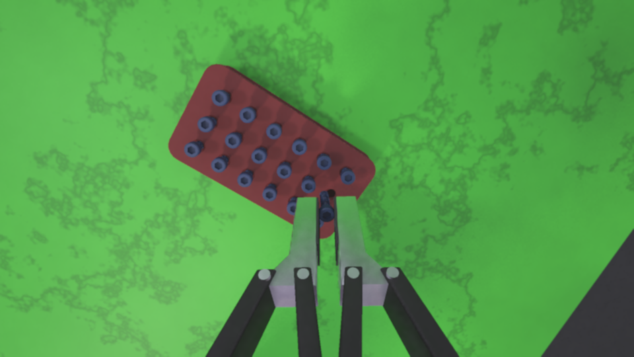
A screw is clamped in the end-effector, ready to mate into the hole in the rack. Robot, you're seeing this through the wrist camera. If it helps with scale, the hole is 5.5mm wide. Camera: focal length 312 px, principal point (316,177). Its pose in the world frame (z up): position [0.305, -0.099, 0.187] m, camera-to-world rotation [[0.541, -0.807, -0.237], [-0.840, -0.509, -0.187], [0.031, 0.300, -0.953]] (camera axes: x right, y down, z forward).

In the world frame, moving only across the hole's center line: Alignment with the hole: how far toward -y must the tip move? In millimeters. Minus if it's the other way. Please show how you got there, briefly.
Move to the right ≈ 4.0 mm, along [0.68, -0.73, 0.00]
Move further from the camera ≈ 3.1 mm, along [-0.73, -0.68, 0.00]
y: 4.0 × -0.73 + 3.1 × -0.68 = -5.0 mm
=> +5.0

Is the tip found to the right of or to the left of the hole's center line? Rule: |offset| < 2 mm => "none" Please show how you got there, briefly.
Tip at (324,194), hole at (330,193)
Gap along the axis ≈ 7.2 mm
Pushed straight in, it lands at (323,190)
Its miss has a component of 6.9 px to the left
Scale that way ≈ 1.72 px/mm
Offset = 6.9 / 1.72 = 4.0 mm
=> Left

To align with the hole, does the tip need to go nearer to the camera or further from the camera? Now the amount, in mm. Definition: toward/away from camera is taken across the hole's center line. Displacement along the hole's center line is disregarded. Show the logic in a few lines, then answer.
Tip at (324,194), hole at (330,193)
Gap along the axis ≈ 7.2 mm
Pushed straight in, it lands at (323,190)
Its miss has a component of 5.0 px nearer to the camera
Scale that way ≈ 1.61 px/mm
Offset = 5.0 / 1.61 = 3.1 mm
=> Further, 3.1 mm

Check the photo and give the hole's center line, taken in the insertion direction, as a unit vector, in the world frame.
[0.00, 0.00, -1.00]

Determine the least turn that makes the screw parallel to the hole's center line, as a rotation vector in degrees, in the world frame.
[-1, 2, 0]

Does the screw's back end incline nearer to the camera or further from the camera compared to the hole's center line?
Further

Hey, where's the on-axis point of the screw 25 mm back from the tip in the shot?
(326,214)

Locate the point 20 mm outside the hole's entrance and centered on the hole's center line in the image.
(333,207)

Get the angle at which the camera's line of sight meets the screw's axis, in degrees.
23°

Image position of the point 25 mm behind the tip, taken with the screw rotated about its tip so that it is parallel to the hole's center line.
(326,212)
